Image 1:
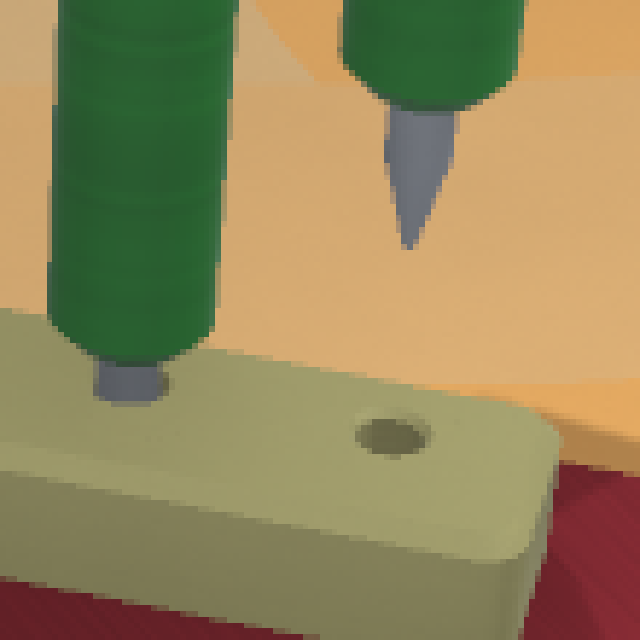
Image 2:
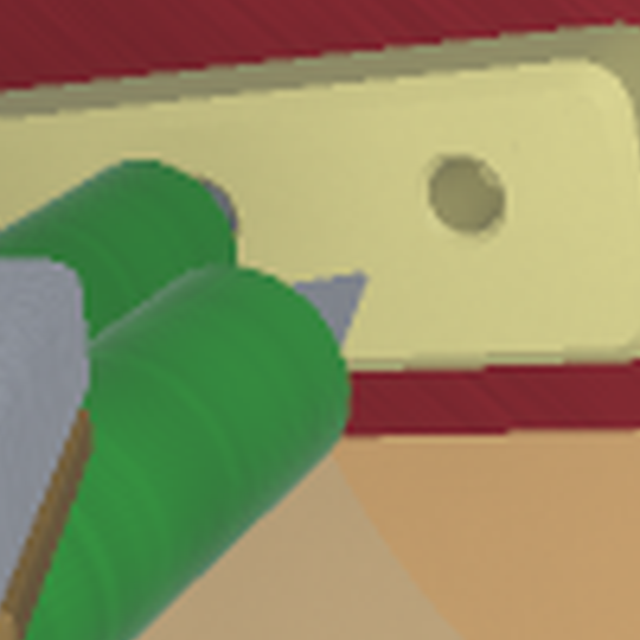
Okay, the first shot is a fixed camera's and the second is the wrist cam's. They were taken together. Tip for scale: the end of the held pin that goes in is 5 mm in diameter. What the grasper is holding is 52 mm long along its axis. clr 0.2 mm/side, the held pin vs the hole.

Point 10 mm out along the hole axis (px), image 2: (400, 249)
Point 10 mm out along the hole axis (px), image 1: (401, 316)
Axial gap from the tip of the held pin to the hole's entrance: 16 mm
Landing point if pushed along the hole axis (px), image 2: (459, 198)
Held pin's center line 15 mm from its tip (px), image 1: (428, 62)
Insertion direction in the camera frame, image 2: [0.40, -0.33, 0.86]
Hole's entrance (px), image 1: (389, 431)
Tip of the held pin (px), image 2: (362, 278)
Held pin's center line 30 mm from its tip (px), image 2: (108, 486)
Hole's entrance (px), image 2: (460, 199)
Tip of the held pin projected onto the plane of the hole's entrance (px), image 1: (389, 430)
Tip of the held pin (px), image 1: (408, 248)
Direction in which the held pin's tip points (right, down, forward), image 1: [-0.09, 0.70, 0.71]
